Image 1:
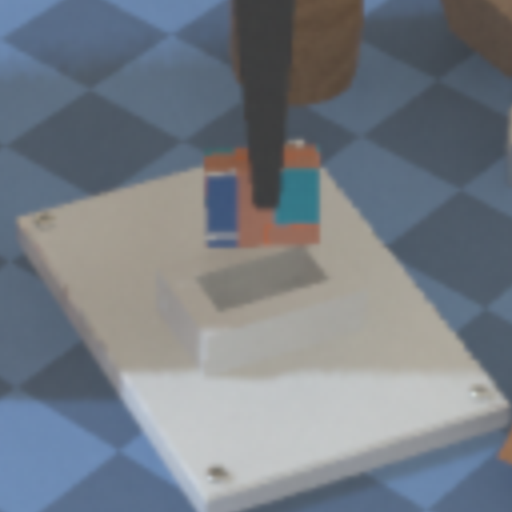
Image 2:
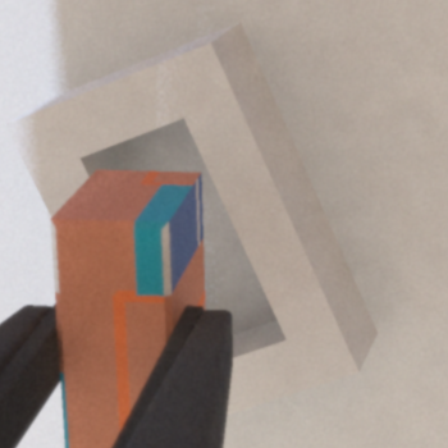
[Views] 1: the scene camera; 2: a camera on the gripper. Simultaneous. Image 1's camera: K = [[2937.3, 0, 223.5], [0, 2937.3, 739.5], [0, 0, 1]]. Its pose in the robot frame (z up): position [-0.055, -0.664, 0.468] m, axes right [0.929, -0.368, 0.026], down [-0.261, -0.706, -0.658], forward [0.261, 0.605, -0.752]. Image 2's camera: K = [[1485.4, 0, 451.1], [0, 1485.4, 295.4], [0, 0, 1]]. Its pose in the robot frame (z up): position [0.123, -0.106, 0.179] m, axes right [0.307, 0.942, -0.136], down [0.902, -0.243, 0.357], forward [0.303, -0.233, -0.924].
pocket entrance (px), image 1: (261, 278)
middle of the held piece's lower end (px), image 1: (262, 235)
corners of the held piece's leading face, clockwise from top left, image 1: (208, 225), (315, 221), (317, 244), (209, 248)
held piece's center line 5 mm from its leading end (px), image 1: (262, 216)
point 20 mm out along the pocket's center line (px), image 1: (265, 210)
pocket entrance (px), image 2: (184, 250)
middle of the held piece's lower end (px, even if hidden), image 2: (154, 285)
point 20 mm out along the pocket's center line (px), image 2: (127, 313)
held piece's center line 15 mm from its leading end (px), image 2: (126, 333)
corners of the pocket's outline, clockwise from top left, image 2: (80, 158), (183, 118), (286, 340), (185, 373)
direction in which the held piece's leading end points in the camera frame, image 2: [0.00, -0.32, 0.95]
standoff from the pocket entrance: 1.24 cm
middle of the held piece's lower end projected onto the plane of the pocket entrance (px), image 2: (189, 248)
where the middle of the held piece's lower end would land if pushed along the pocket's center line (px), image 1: (260, 276)

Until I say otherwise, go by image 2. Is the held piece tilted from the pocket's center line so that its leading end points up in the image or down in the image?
down

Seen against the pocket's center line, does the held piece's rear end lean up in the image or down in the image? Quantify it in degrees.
2° up

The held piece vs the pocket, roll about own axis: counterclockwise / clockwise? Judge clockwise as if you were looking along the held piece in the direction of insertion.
clockwise

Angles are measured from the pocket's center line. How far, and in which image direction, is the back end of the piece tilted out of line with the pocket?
8° to the right

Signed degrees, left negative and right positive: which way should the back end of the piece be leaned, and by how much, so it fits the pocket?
-8°
